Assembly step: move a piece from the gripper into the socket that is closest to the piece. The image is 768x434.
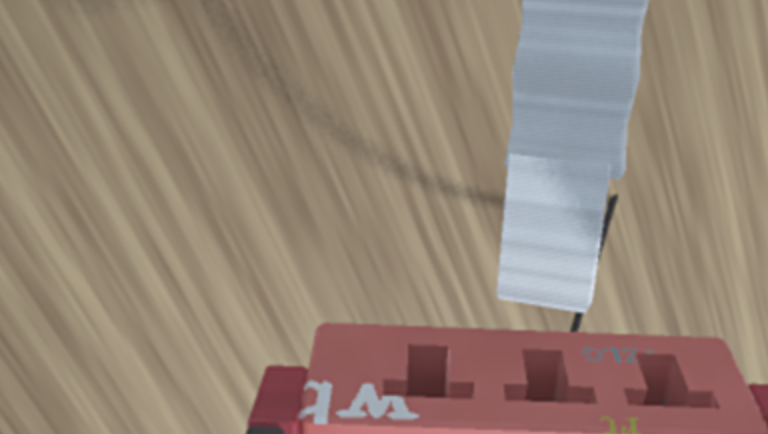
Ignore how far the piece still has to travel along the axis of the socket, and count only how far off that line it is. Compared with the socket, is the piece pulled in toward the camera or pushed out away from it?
Pushed out
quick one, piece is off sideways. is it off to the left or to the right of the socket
to the left
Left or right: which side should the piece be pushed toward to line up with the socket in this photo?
right
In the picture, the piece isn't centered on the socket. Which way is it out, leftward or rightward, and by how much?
Leftward, 1.7 mm
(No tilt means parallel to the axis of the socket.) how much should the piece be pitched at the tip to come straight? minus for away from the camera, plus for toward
-9°
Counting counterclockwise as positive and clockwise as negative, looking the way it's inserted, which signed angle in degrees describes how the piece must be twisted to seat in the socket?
19°
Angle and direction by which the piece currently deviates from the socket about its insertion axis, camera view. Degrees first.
19° clockwise
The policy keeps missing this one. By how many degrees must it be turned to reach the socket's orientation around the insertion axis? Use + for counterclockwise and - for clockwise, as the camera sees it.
19°
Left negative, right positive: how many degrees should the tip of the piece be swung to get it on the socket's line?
-2°
